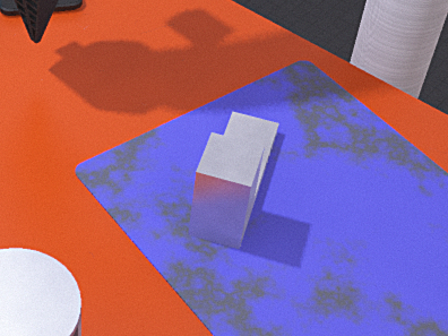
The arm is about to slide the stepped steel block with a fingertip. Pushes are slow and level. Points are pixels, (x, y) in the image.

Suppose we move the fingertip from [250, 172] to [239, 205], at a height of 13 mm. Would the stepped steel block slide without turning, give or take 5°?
No
